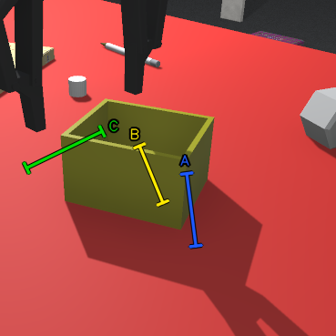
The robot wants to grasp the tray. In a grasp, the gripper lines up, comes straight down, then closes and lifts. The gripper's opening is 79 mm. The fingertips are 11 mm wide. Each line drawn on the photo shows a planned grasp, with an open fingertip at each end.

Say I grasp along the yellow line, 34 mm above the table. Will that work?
Yes
